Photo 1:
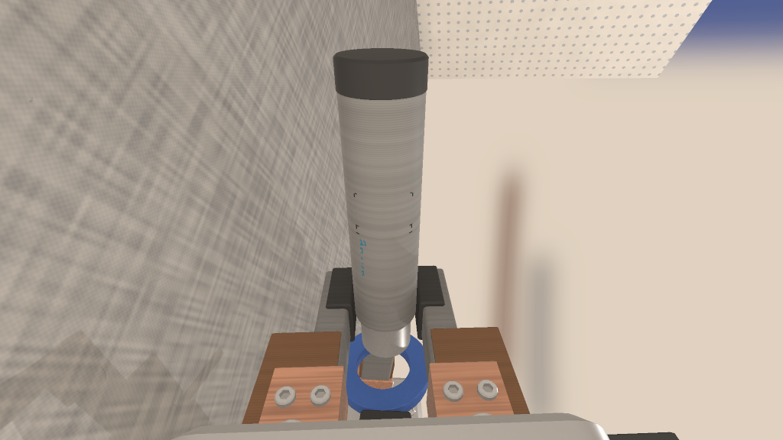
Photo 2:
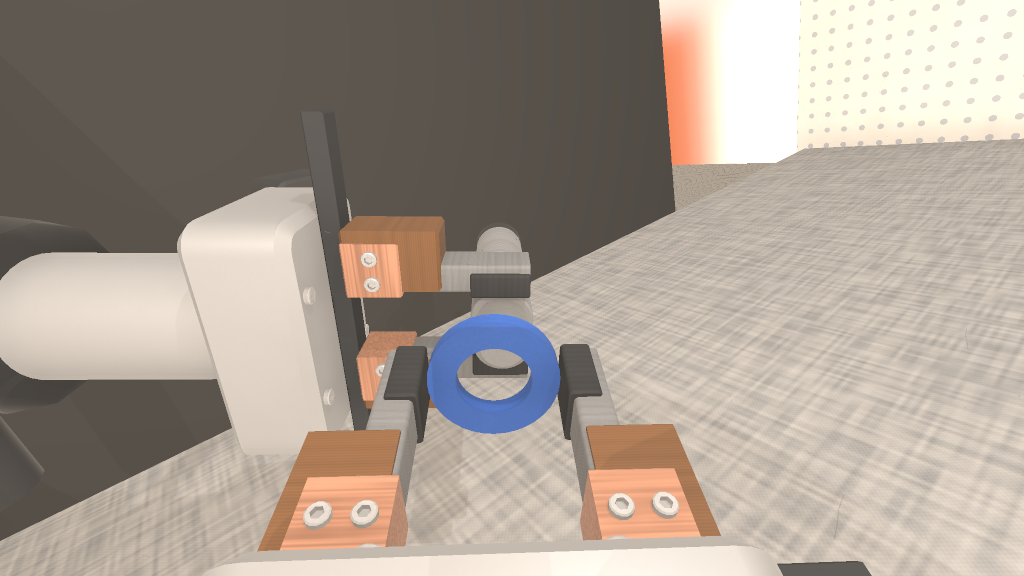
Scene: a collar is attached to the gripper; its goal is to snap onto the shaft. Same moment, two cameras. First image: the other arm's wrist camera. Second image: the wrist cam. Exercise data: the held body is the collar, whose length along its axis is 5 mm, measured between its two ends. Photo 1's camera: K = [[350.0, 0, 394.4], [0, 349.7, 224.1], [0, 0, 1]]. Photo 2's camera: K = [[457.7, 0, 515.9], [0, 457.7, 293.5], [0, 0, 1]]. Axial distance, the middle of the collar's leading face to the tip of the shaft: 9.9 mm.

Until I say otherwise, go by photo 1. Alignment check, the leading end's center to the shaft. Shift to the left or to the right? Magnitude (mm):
1.3 mm right
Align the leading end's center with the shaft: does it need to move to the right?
yes
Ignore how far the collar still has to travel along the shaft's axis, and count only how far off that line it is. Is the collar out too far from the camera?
No
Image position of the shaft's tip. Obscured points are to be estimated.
(386, 340)
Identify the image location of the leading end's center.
(383, 363)
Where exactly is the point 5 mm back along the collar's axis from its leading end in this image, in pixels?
(383, 371)
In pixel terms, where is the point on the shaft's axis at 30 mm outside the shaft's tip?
(387, 388)
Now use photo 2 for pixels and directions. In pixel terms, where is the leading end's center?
(494, 370)
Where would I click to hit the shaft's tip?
(503, 347)
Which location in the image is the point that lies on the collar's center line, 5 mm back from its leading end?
(494, 381)
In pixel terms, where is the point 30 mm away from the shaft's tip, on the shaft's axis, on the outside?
(505, 414)
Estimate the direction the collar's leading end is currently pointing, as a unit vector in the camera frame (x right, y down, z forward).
[-0.05, -0.42, 0.91]
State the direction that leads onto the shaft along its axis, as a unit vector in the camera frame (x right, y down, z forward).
[-0.05, -0.42, 0.91]
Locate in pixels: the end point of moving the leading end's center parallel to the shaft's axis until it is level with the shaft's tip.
(493, 351)
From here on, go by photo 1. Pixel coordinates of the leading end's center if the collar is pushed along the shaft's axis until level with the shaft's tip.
(382, 346)
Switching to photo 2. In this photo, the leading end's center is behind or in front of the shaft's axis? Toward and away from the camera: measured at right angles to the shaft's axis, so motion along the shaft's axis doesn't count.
behind
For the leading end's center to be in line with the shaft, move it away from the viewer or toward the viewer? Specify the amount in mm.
1.2 mm toward
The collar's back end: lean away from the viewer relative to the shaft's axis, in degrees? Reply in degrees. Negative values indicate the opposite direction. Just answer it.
0
